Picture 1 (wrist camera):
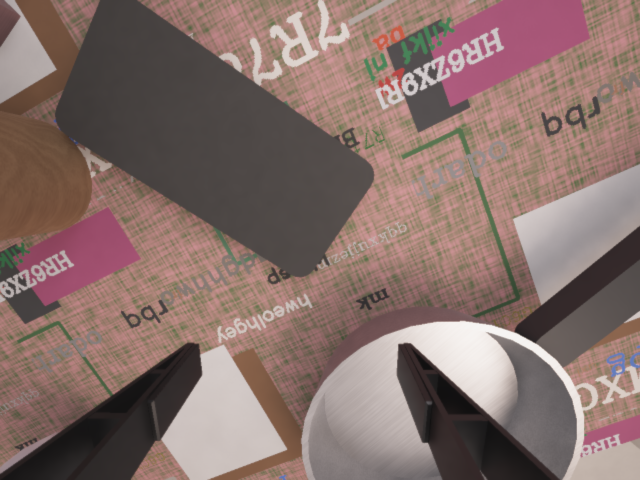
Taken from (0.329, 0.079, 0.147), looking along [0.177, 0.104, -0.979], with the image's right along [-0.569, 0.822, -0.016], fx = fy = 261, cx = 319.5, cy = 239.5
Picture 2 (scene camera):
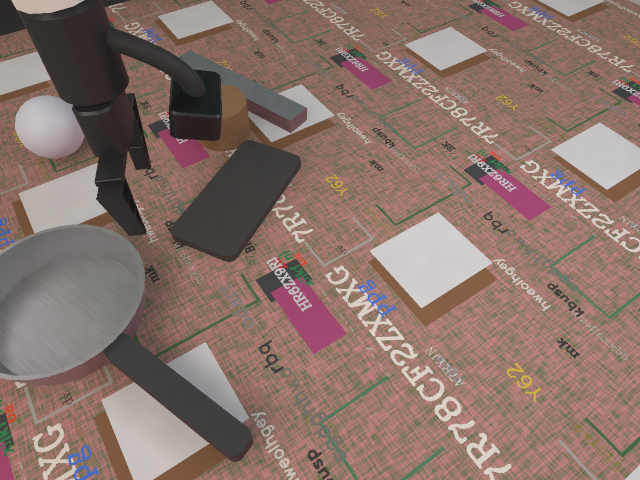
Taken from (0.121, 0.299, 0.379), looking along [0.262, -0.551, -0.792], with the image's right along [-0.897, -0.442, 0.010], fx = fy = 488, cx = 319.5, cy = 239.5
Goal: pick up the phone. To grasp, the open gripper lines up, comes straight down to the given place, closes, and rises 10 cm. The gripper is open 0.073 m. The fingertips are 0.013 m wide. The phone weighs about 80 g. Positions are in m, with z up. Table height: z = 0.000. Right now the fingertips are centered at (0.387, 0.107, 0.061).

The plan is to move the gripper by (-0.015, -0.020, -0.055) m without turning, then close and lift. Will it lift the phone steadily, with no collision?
No

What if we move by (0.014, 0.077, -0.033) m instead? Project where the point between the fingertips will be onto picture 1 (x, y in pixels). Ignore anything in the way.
(408, 411)

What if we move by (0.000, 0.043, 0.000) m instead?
(389, 414)

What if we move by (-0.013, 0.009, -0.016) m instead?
(337, 322)

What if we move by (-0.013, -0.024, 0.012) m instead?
(253, 312)
